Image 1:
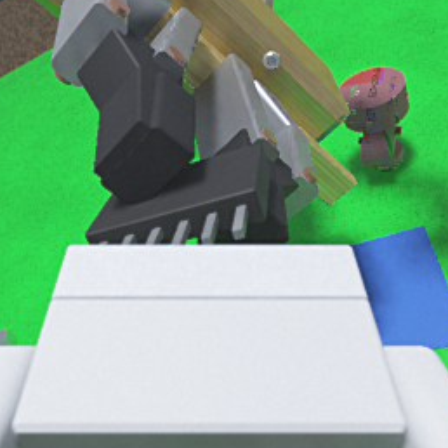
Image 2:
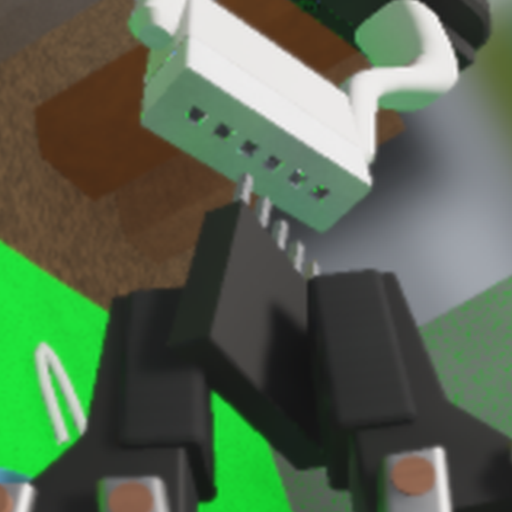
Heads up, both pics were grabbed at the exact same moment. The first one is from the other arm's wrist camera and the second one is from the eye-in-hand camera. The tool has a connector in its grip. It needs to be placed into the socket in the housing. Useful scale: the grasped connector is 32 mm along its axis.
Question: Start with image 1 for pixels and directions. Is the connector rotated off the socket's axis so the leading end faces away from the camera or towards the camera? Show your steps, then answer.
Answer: Leading end at [161, 253]
30 mm back along its center line: [190, 181]
If it were straight, that would be at [171, 158]
The difference has a component of 19.5 px away from the camera
At about 4.33 px/mm, that's 19.5 / 4.33 = 4.5 mm
Its back end leans asin(4.5 / 30) = 9° that way, so its leading end points towards the camera
Final answer: Towards
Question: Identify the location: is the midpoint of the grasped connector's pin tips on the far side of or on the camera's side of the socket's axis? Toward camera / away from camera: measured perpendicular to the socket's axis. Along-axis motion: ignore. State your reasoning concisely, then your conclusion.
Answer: Image 1: leading end at [161, 253], socket at [209, 281]
Image 2: leading end at [289, 234], socket at [260, 156]
Let g be the gap along the axis, d the offset away from image 1's camera, and s the offset to the right in image 1
s ≈ -7.3 mm
In image 1 it looks 4.4 mm out along the axis: 0.66 g - 0.75 d - 0.05 s = 4.4
In image 2 it looks 12.3 mm out along the axis: 0.6 g + 0.61 d - 0.51 s = 12.3
Solving: g = 10.4 mm, d = 3.8 mm
Final answer: Far side
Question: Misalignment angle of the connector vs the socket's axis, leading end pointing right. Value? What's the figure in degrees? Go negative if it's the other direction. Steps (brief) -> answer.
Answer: Leading end at [161, 253]
30 mm back along its center line: [190, 181]
If it were straight, that would be at [171, 158]
The difference has a component of 20.2 px right
At about 4.99 px/mm, that's 20.2 / 4.99 = 4.0 mm
Its back end leans asin(4.0 / 30) = 8° that way, so its leading end points left
Final answer: -8
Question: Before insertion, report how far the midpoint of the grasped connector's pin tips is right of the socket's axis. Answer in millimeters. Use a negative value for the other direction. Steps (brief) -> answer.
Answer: Leading end at [161, 253], socket at [209, 281]
Gap along the axis ≈ 10.4 mm
Pushed straight in, it lands at [157, 298]
Its miss has a component of 51.8 px left
Scale that way ≈ 7.07 px/mm
Offset = 51.8 / 7.07 = 7.3 mm
Final answer: -7.3
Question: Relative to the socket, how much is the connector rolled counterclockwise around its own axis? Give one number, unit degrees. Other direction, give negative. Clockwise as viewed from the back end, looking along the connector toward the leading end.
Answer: -20
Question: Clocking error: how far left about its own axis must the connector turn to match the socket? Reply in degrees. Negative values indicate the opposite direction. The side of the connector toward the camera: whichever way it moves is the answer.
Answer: -20
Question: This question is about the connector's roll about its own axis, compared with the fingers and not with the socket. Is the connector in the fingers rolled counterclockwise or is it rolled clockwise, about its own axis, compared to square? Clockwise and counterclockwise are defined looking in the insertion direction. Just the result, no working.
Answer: Counterclockwise
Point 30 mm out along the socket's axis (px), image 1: [209, 171]
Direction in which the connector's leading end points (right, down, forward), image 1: [-0.12, 0.48, -0.87]
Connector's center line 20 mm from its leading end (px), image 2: [271, 337]
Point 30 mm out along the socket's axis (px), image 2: [274, 296]
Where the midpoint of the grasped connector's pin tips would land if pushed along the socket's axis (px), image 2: [283, 191]
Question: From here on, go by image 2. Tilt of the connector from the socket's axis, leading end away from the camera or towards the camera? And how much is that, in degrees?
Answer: 1 deg towards
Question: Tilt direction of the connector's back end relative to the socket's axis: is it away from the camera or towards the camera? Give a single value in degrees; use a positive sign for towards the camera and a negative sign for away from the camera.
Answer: -1
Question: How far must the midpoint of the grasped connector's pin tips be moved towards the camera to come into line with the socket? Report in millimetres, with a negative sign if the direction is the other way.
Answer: 7.7
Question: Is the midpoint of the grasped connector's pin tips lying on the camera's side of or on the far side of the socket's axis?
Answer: Far side
